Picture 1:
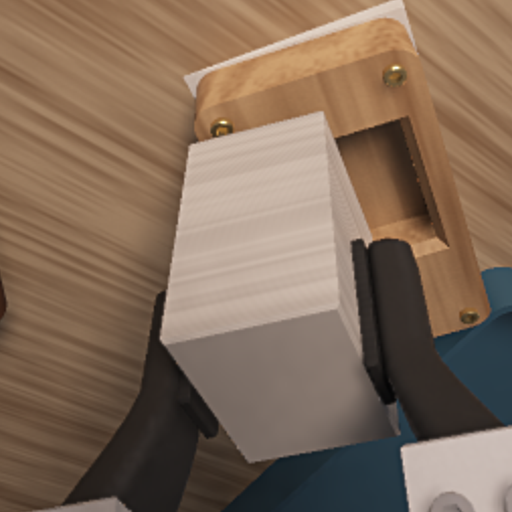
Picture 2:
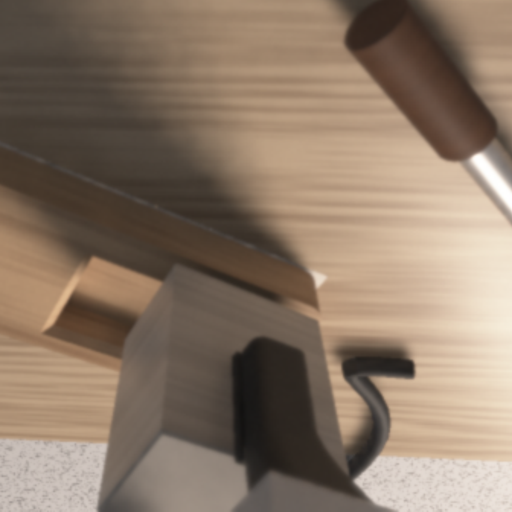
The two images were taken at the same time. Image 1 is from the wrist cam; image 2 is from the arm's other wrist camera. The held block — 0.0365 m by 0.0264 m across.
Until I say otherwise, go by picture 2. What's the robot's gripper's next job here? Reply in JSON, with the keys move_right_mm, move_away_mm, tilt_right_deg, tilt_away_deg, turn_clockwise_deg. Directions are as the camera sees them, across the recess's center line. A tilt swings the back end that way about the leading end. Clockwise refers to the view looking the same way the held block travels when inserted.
{"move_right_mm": -18.5, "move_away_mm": 5.7, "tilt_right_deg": -1, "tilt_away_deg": 4, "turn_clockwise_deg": 0}
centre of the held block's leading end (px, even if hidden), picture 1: (285, 190)
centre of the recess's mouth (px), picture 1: (360, 206)
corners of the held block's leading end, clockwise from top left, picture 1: (194, 144), (320, 111), (368, 232), (255, 258)
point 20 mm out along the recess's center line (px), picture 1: (379, 288)
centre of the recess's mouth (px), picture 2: (142, 324)
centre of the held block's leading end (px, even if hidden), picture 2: (221, 327)
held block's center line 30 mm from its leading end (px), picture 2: (222, 451)
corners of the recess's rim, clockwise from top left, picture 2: (91, 262), (237, 316), (186, 376), (50, 331)
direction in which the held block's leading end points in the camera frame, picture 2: [-0.02, -0.51, 0.86]
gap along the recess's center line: 4 mm
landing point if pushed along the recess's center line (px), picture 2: (221, 314)
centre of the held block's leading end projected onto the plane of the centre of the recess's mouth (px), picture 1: (284, 176)

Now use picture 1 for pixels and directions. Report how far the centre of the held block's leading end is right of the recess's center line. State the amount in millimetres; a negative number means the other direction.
-15

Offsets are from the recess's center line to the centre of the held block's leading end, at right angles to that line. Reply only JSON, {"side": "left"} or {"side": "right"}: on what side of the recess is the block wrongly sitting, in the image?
{"side": "left"}
